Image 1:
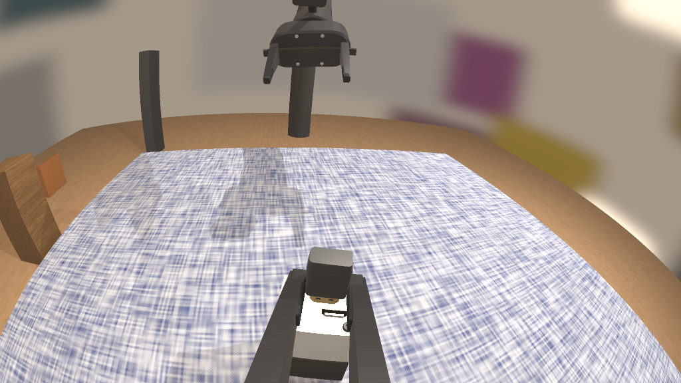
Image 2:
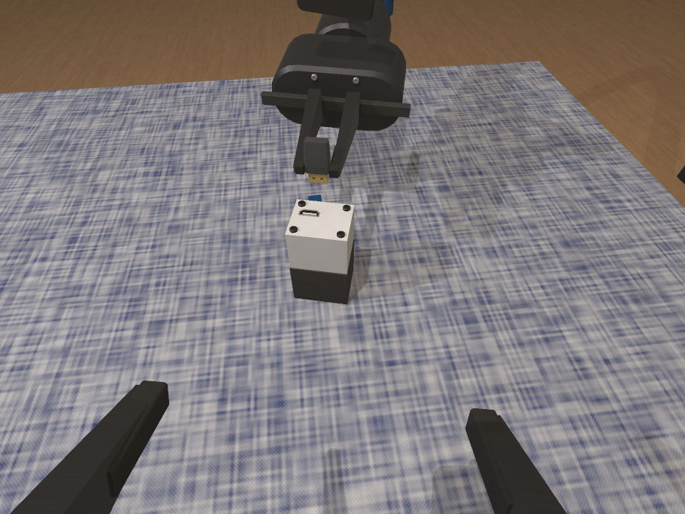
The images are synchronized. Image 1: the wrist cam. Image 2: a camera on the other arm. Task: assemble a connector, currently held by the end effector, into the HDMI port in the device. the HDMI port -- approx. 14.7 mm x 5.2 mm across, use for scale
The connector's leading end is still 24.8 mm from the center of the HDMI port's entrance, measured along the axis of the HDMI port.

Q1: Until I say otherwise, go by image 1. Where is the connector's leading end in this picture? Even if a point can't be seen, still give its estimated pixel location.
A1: (324, 299)
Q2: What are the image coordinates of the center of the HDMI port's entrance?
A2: (334, 313)
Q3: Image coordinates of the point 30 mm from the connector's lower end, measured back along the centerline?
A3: (330, 262)
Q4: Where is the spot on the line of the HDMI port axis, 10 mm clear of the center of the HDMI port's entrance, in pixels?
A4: (336, 304)
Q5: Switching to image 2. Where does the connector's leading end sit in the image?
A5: (318, 181)
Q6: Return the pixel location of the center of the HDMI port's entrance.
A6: (309, 212)
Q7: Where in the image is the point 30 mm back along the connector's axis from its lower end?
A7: (316, 144)
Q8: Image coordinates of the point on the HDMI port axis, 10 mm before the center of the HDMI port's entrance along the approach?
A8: (308, 203)
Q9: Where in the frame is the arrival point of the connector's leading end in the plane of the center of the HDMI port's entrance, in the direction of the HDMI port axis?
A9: (320, 206)
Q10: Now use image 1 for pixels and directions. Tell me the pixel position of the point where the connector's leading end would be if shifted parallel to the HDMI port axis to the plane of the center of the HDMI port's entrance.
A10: (321, 324)
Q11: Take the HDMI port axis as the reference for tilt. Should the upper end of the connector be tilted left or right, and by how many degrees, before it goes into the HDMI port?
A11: Left, 2 degrees
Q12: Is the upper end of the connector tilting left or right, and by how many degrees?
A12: Right, 2 degrees
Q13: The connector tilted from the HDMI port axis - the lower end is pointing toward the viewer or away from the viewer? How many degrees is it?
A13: away, 7°
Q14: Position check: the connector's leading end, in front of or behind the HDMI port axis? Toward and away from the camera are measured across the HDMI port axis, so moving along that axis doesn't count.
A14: in front
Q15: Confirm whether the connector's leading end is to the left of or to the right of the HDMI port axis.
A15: left
